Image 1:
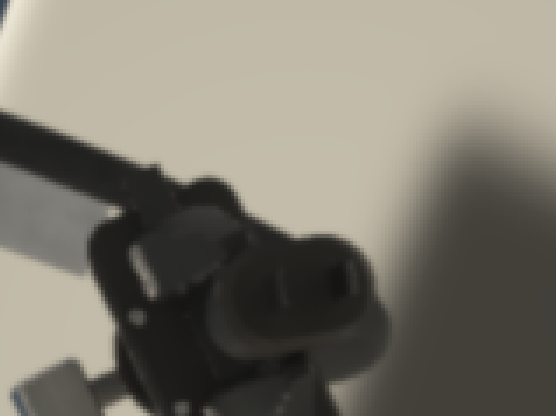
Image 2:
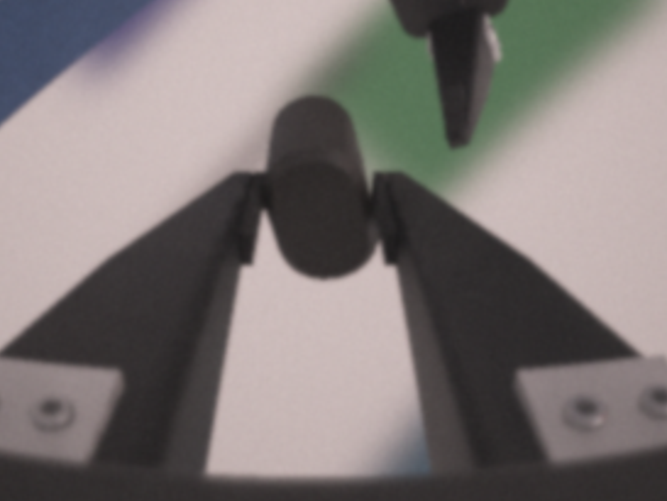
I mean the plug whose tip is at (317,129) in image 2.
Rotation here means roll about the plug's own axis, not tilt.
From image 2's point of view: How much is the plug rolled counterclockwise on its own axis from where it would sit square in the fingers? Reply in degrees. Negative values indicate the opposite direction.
15
